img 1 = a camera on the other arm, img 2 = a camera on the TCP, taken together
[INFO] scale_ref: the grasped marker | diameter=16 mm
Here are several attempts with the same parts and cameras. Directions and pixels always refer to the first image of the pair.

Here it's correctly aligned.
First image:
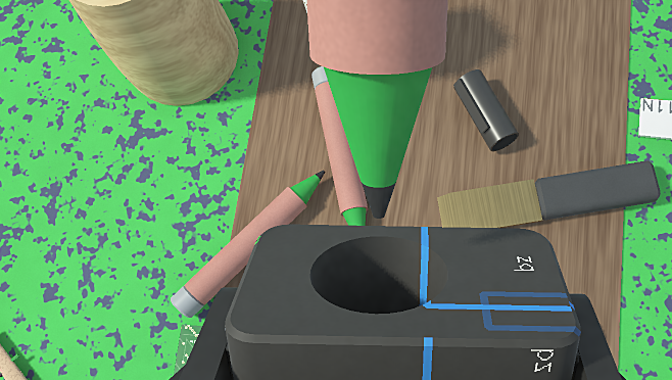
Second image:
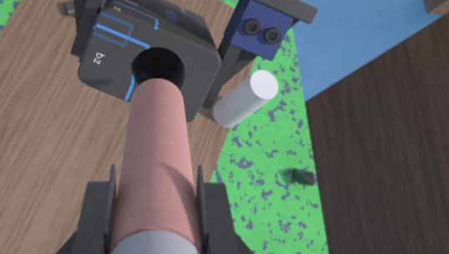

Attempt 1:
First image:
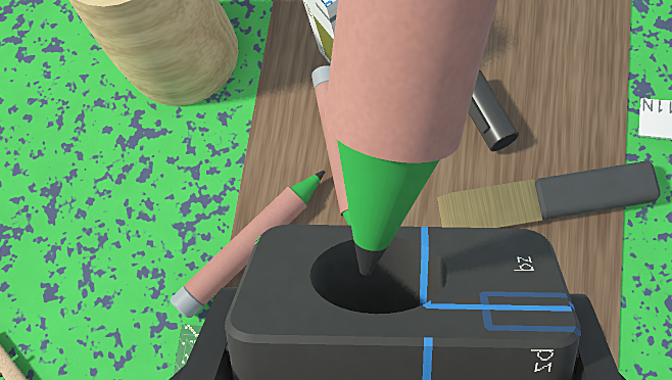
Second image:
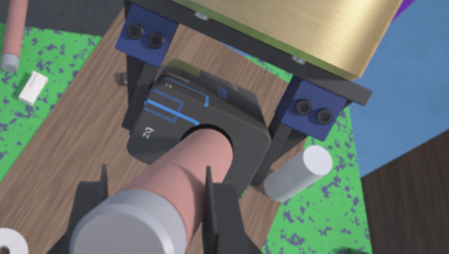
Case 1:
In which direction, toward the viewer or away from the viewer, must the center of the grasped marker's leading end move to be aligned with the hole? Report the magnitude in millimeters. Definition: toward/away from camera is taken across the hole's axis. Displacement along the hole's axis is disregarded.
Away, 4.1 mm
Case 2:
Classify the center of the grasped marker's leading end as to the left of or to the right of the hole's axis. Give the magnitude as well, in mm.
Left, 1.9 mm
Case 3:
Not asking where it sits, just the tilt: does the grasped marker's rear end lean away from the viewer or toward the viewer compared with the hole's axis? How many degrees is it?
Toward, 5°
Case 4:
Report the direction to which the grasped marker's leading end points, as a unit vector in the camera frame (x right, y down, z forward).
[-0.18, 0.79, 0.59]
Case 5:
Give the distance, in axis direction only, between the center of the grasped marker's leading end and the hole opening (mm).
2.8 mm
